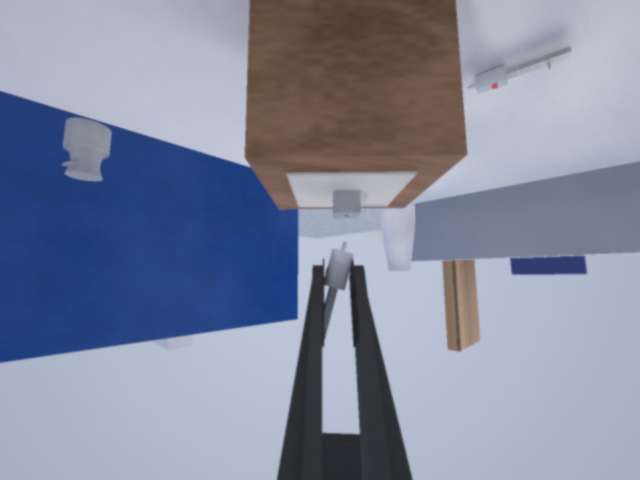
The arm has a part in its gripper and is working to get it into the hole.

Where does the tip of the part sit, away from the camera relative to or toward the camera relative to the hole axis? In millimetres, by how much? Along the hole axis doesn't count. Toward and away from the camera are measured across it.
Hard to tell from this view: probably between 1.0 mm away and 11.0 mm away. A closer look or another angle would help.
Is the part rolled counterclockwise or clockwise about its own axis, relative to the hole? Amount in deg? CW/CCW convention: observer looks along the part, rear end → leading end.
Can't tell exactly from this view: somewhere between 53° clockwise and 6° counterclockwise. A closer look or another angle would help.
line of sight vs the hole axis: 78°
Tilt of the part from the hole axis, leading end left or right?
right
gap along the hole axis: 12.5 mm
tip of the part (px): (345, 241)
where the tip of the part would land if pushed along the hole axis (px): (345, 217)
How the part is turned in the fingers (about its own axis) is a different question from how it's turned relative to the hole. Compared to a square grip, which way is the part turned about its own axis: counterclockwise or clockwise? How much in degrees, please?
Hard to tell from this view: probably between 40° clockwise and 19° counterclockwise. I'd look again from closer, or from another side.
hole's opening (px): (346, 215)
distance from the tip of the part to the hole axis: 3.2 mm
